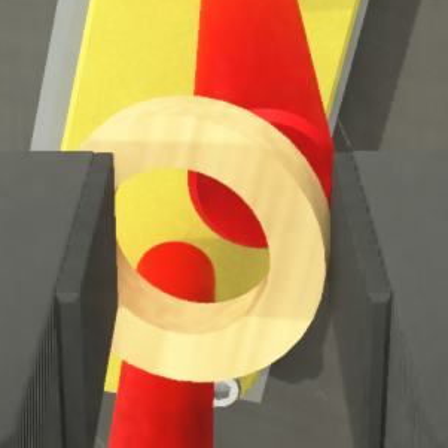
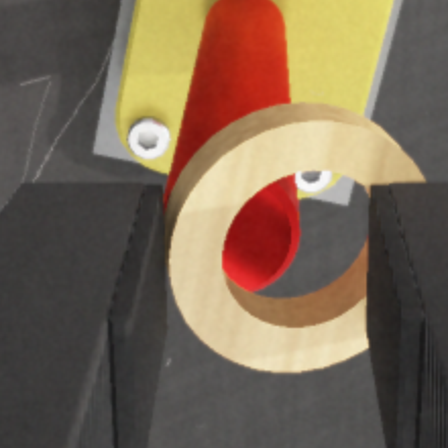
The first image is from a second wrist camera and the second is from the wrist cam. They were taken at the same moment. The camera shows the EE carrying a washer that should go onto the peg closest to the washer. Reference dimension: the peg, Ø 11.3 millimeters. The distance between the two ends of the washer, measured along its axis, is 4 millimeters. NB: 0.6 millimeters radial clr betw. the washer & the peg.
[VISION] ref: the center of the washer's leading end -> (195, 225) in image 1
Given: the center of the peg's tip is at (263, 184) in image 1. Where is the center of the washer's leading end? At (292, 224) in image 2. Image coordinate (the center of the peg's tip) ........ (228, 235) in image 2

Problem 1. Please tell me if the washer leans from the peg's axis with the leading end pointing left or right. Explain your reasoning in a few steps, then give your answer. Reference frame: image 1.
Leading end at (195, 225)
10 mm back along its center line: (155, 296)
If it were straight, that would be at (191, 301)
The difference has a component of 35.8 px left
At about 15.87 px/mm, that's 35.8 / 15.87 = 2.3 mm
Its tail end leans asin(2.3 / 10) = 13° that way, so its leading end points right
Answer: Right

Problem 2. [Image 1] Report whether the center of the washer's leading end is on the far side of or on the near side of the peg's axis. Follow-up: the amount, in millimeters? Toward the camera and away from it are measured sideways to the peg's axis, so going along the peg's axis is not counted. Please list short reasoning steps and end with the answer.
Image 1: leading end at (195, 225), peg at (263, 184)
Image 2: leading end at (292, 224), peg at (228, 235)
Let g be the gap along the axis, d the offset away from image 1's camera, and s the offset to the right in image 1
s ≈ -5.0 mm
In image 1 it looks 2.5 mm out along the axis: 0.43 g + 0.9 d + 0.07 s = 2.5
In image 2 it looks -1.2 mm out along the axis: 0.45 g - 0.89 d + 0.09 s = -1.2
Solving: g = 2.4 mm, d = 2.0 mm
Answer: 2.0 mm to the far side

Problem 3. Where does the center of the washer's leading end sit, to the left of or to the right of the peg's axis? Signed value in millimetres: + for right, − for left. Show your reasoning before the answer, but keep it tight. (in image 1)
Leading end at (195, 225), peg at (263, 184)
Gap along the axis ≈ 2.3 mm
Pushed straight on, it lands at (196, 210)
Its miss has a component of 67.7 px left
Scale that way ≈ 13.56 px/mm
Offset = 67.7 / 13.56 = 5.0 mm
Answer: -5.0
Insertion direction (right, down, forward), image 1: [0.00, -0.27, 0.96]
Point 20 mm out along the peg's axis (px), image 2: (216, 390)
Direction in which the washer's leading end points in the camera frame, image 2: [-0.23, -0.28, 0.93]
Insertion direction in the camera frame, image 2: [0.00, -0.27, 0.96]
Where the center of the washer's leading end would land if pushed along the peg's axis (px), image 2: (292, 211)
